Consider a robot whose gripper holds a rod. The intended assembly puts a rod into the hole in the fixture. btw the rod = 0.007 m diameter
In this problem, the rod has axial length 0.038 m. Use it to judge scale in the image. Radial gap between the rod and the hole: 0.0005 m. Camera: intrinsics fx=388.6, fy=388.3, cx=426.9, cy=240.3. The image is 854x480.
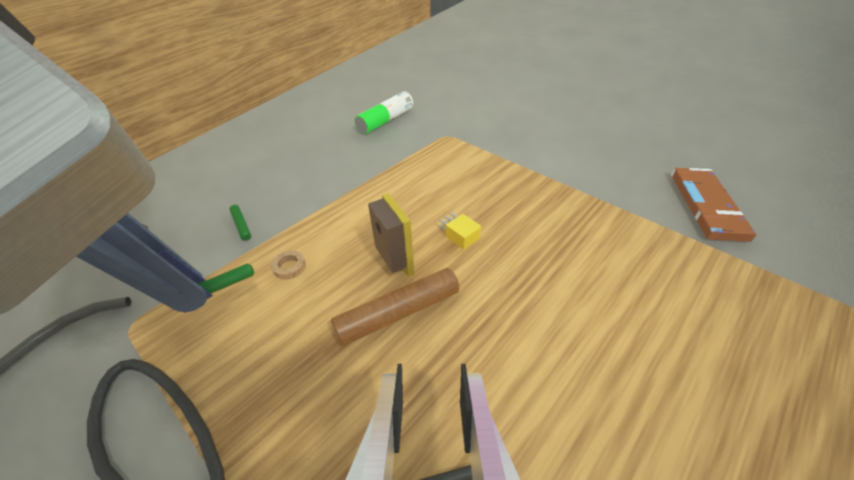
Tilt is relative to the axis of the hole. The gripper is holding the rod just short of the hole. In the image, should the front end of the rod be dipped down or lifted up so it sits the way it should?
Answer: down
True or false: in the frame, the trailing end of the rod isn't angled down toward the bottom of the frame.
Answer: False
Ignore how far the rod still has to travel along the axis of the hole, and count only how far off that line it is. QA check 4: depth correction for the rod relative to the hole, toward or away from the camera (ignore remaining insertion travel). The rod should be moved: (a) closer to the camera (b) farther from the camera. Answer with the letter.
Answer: b
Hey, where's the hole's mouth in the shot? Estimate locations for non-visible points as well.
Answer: x=378, y=228
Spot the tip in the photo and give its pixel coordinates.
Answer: x=252, y=268
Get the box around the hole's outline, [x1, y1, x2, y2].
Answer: [375, 221, 381, 234]
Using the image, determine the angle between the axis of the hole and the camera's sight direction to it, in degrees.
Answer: 77°
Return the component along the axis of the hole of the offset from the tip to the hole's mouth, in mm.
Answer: 69.2 mm
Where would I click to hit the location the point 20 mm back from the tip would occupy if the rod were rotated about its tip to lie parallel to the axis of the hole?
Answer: x=209, y=284
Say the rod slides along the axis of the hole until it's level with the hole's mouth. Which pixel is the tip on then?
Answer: x=379, y=221
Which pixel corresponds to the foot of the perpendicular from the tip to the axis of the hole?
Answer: x=255, y=273
